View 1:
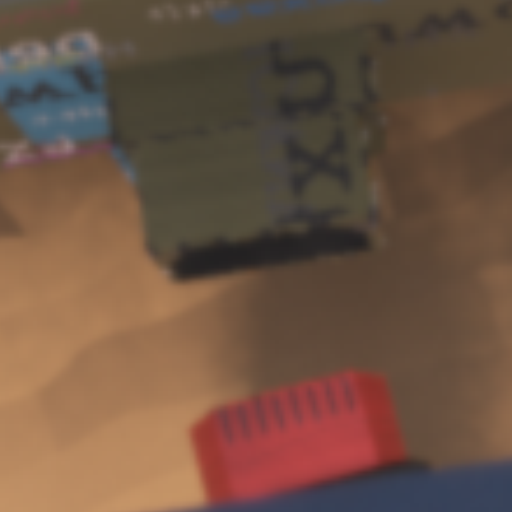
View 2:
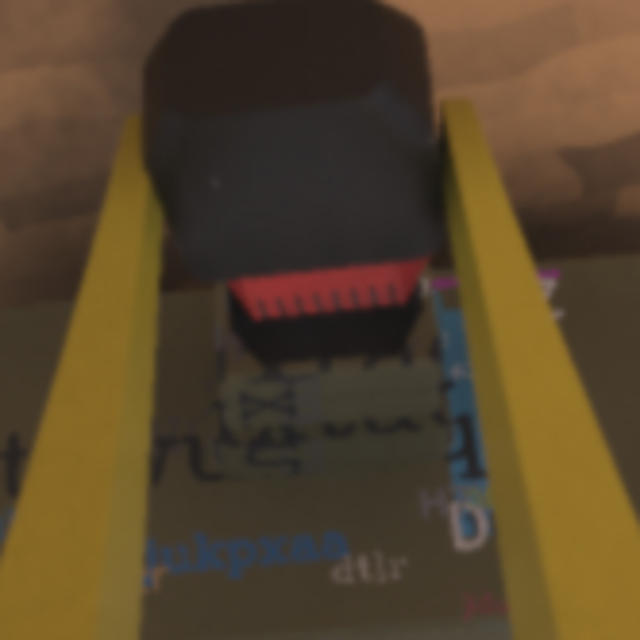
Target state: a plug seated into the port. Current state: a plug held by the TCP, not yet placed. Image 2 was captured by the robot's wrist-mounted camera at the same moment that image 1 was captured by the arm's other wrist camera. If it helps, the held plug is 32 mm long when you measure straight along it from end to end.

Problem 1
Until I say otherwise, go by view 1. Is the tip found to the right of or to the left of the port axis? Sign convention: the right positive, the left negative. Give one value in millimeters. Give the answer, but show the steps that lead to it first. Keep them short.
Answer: Tip at (286, 404), port at (268, 252)
Gap along the axis ≈ 16.6 mm
Pushed straight in, it lands at (262, 240)
Its miss has a component of 4.1 px to the left
Scale that way ≈ 9.97 px/mm
Offset = 4.1 / 9.97 = 0.4 mm
Answer: -0.4
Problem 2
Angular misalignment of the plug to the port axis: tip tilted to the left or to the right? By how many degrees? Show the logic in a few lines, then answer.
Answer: Tip at (286, 404)
10 mm back along its center line: (312, 500)
If it were straight, that would be at (301, 504)
The difference has a component of 11.3 px to the right
At about 10.31 px/mm, that's 11.3 / 10.31 = 1.1 mm
Its back end leans asin(1.1 / 10) = 6° that way, so its tip points to the left
Answer: 6° left
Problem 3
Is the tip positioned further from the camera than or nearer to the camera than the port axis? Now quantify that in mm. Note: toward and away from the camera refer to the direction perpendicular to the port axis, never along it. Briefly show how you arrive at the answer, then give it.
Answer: View 1: tip at (286, 404), port at (268, 252)
View 2: tip at (326, 254), port at (324, 306)
Let g be the gap along the axis, d the offset away from view 1's camera, and s the offset to the right in view 1
s ≈ -0.4 mm
In view 1 it looks 14.9 mm out along the axis: 0.97 g + 0.25 d = 14.9
In view 2 it looks 4.9 mm out along the axis: 0.54 g + 0.84 d + 0.02 s = 4.9
Solving: g = 16.6 mm, d = -4.8 mm
Answer: 4.8 mm nearer
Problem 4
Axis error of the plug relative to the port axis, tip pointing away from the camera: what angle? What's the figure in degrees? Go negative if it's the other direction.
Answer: 5
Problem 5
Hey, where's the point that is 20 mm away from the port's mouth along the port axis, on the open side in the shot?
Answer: (297, 444)
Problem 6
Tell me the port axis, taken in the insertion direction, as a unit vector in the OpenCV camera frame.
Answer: [-0.15, -0.98, 0.13]
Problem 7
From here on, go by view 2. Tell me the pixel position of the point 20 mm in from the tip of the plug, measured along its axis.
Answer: (296, 138)
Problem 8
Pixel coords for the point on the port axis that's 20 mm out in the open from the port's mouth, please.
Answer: (321, 192)
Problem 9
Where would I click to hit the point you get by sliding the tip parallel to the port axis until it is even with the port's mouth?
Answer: (329, 346)
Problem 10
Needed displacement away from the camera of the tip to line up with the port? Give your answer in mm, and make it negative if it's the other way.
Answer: 4.7
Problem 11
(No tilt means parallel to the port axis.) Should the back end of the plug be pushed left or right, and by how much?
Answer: Right, 6°
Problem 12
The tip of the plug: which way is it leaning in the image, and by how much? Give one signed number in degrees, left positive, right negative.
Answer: -6°
